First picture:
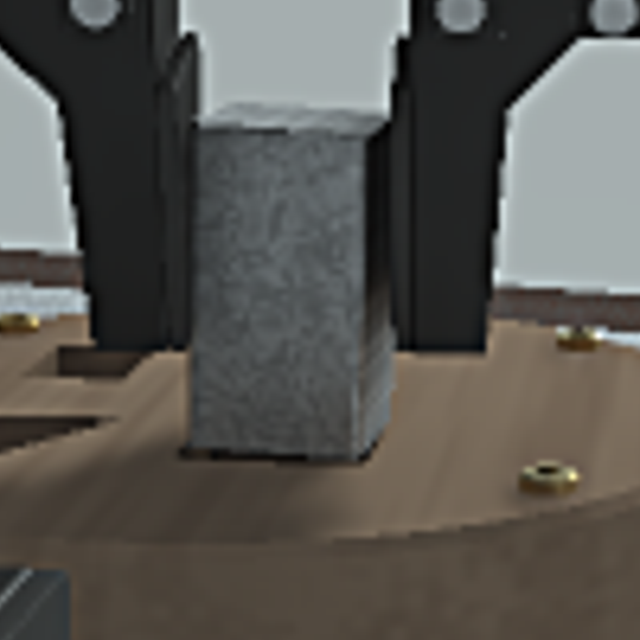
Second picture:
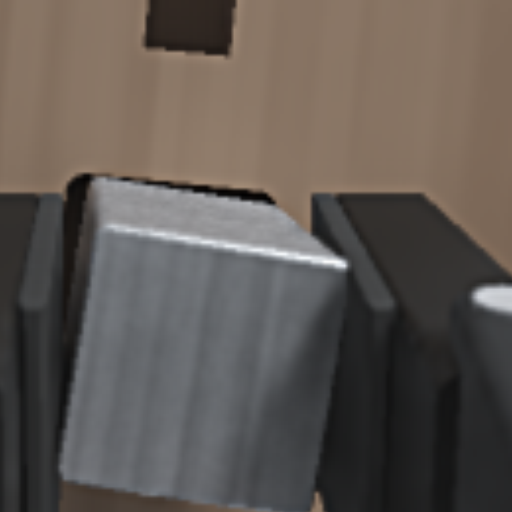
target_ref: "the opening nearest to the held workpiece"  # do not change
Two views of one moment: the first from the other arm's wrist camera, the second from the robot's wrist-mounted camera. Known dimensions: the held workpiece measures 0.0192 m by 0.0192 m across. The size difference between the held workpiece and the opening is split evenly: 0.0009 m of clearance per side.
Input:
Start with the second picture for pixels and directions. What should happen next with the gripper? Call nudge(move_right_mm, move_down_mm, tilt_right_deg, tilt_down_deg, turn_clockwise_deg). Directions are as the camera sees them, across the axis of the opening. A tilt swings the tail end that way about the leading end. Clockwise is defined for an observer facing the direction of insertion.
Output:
nudge(-0.8, 0.2, -2, -1, -4)
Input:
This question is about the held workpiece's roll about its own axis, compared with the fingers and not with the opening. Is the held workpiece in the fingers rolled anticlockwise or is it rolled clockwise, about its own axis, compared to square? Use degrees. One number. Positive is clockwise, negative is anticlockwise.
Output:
9.4
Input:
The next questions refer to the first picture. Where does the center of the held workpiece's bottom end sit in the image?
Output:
(292, 432)
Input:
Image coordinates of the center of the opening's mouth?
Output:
(285, 437)
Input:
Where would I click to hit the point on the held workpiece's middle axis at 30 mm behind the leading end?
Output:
(297, 165)
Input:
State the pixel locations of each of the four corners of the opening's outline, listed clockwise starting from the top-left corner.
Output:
(211, 412), (389, 417), (365, 465), (171, 459)
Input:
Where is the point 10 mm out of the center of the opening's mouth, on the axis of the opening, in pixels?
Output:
(283, 350)
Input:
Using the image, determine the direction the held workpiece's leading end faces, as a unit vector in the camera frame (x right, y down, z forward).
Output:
[-0.05, 0.96, 0.27]
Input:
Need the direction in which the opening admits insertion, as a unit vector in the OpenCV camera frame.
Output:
[-0.02, 0.97, 0.26]
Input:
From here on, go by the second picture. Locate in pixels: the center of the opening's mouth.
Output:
(162, 288)
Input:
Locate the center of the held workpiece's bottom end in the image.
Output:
(170, 287)
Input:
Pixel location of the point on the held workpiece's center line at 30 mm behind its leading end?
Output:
(198, 357)
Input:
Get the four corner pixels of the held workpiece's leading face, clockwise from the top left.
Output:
(89, 175), (284, 206), (251, 398), (57, 368)
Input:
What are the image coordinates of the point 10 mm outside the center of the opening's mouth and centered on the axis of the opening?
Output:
(166, 306)
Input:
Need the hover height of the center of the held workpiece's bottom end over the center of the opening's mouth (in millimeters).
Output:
1 mm
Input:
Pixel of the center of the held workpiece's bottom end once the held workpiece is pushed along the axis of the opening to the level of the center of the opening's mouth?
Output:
(170, 286)
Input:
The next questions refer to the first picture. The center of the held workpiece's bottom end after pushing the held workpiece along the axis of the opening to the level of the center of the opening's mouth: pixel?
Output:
(292, 437)
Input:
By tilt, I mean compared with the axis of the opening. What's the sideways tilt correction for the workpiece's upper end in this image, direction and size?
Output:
Left, 1.8°
